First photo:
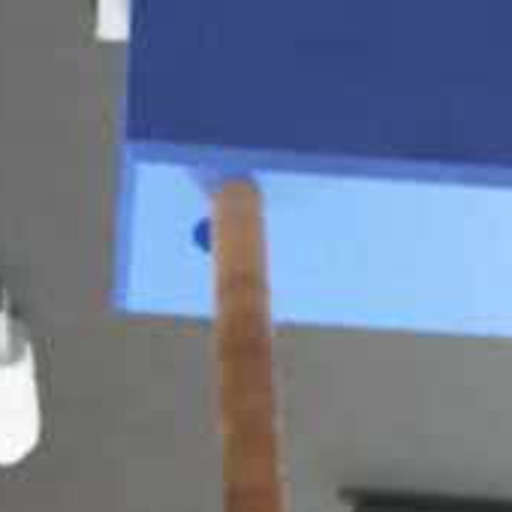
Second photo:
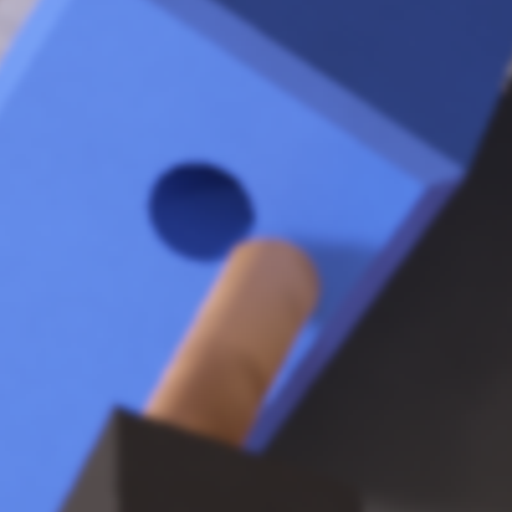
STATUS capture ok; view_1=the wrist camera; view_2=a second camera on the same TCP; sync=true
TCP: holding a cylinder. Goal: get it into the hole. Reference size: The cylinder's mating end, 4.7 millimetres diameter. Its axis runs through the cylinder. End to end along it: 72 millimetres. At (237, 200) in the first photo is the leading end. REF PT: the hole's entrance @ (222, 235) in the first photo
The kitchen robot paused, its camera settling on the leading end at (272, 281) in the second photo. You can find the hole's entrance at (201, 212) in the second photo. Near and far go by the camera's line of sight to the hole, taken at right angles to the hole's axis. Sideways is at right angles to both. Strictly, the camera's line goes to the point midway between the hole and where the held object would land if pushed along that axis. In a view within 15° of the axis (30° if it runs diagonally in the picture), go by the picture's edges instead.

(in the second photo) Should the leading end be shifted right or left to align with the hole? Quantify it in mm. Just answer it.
left, 5 mm
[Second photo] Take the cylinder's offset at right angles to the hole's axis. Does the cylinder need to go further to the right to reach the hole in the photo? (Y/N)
N
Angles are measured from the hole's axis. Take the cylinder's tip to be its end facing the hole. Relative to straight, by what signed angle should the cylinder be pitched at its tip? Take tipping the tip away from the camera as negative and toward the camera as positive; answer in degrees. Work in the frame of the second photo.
-2.9°
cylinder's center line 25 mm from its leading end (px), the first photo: (250, 442)
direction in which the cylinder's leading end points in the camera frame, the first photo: [-0.05, -0.87, 0.49]
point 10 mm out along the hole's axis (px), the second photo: (150, 305)
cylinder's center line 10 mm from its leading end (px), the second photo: (218, 383)
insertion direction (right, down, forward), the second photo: [0.26, -0.57, 0.78]
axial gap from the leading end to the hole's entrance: 0 mm
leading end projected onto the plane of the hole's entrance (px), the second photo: (274, 278)
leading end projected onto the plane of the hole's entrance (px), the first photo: (237, 197)
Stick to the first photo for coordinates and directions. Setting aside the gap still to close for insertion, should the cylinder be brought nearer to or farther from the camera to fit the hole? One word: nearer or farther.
farther
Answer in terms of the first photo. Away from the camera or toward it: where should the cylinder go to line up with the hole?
Away from it
